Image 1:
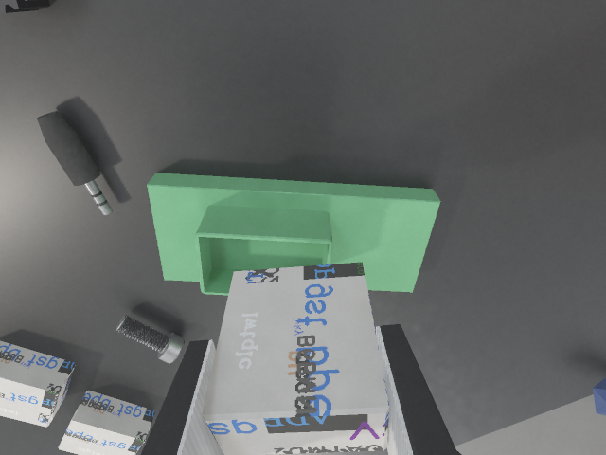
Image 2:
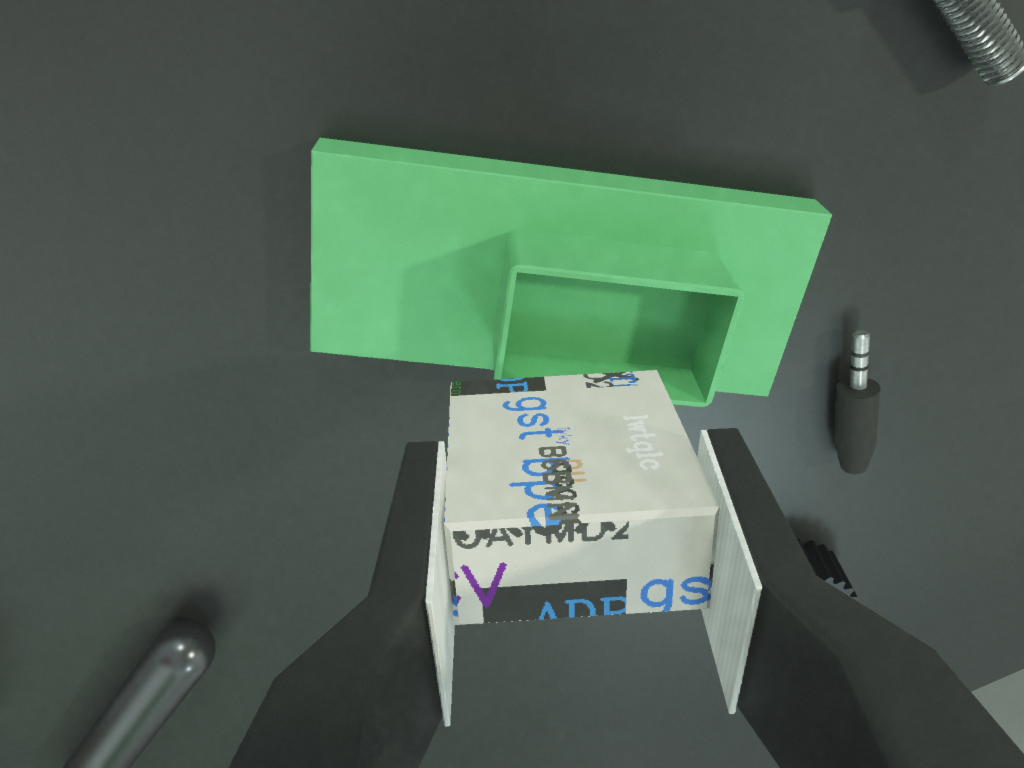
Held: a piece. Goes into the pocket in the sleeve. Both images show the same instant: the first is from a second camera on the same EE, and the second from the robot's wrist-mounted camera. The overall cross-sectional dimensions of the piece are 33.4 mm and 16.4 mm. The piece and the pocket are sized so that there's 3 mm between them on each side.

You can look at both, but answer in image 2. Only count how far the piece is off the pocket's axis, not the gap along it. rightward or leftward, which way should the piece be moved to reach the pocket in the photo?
rightward
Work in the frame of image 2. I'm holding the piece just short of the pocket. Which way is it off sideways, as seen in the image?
Left.
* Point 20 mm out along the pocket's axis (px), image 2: (634, 401)
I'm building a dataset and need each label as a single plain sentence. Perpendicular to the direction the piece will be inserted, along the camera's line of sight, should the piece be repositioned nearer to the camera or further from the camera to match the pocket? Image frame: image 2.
It should be repositioned nearer to the camera.
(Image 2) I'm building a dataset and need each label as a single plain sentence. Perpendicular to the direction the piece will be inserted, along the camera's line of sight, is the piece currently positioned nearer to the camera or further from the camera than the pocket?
It is positioned further from the camera.
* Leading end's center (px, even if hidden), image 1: (300, 286)
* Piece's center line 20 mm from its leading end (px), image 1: (300, 351)
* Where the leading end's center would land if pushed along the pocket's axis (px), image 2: (547, 370)
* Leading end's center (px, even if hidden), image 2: (554, 417)
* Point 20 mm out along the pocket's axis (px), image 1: (257, 316)
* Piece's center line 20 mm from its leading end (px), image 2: (567, 486)
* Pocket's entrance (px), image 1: (263, 269)
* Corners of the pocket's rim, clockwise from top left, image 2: (516, 272), (738, 296), (705, 402), (500, 383)
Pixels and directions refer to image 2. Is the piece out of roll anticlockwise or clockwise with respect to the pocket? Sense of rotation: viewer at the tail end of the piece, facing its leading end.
Anticlockwise
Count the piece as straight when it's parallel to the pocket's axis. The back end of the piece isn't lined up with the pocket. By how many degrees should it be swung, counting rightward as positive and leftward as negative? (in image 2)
-2°
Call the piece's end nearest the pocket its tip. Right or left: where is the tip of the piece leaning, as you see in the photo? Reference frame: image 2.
left
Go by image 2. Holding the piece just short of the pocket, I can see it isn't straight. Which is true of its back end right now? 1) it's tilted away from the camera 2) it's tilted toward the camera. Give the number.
2
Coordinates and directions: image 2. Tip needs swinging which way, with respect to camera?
Toward the camera.
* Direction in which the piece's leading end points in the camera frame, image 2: [-0.05, -0.46, 0.89]
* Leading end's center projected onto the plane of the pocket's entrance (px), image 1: (301, 252)
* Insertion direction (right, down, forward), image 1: [0.01, -0.54, 0.84]
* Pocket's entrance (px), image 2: (616, 341)
